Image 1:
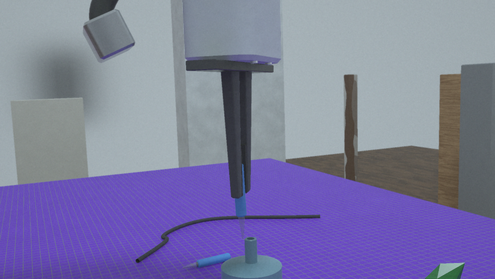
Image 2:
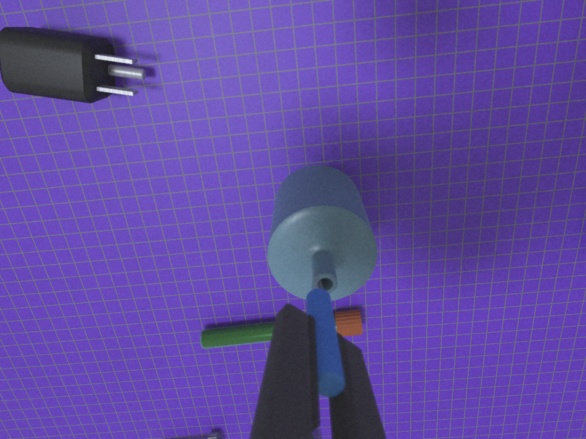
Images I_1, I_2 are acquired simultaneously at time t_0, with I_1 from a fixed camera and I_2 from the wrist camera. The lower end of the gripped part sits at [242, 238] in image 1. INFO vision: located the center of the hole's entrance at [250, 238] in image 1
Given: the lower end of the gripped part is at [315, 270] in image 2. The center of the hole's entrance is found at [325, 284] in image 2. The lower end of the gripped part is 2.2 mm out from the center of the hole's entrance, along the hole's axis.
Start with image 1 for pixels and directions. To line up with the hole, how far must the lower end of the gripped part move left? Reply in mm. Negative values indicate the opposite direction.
-5.6

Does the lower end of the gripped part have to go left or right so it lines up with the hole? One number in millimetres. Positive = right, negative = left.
5.6

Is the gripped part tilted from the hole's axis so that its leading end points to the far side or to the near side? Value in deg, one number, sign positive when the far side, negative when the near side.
-1

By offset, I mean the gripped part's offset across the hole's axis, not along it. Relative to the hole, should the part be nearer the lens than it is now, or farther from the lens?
Farther

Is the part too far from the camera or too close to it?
Too close to the camera, by 6.0 mm.

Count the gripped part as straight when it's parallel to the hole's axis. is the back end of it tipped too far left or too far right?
left

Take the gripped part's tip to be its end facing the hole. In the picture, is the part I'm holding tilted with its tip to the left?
No

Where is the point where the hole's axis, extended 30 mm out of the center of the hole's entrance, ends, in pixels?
[249, 198]

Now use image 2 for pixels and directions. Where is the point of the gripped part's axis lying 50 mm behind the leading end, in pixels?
[327, 372]

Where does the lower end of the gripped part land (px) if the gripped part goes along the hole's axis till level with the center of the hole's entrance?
[314, 267]

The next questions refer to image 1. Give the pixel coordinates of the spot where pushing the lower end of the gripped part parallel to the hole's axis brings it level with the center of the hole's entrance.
[243, 241]
